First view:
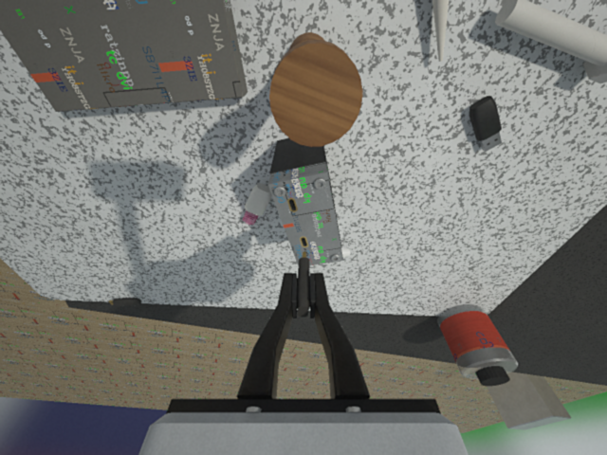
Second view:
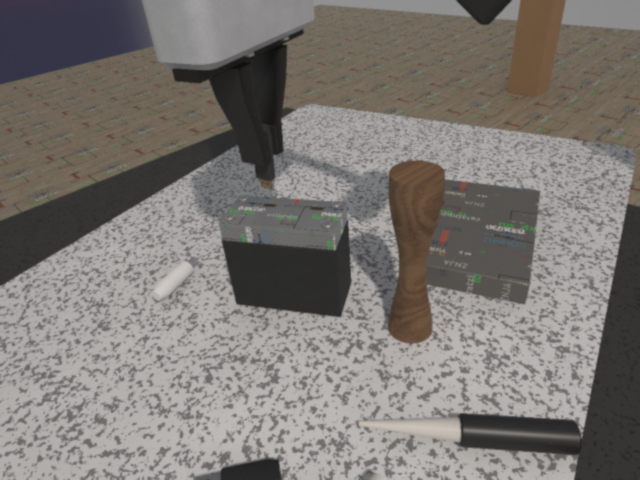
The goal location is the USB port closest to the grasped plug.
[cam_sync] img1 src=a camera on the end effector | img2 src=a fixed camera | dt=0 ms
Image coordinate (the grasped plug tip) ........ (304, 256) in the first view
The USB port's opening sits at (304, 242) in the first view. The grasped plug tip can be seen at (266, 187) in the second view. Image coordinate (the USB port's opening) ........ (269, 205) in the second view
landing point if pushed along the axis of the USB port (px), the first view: (304, 242)
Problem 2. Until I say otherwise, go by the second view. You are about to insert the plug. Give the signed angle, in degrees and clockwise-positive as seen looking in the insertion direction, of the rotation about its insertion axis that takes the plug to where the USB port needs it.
-13°
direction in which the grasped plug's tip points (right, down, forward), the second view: [0.03, 0.82, 0.57]
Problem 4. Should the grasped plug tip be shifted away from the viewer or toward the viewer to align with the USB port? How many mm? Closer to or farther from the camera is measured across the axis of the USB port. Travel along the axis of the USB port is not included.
0.1 mm away
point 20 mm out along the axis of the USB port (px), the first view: (304, 264)
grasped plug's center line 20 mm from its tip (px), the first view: (303, 280)
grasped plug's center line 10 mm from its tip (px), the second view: (265, 173)
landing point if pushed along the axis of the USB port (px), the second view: (269, 205)
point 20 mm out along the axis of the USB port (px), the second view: (265, 177)
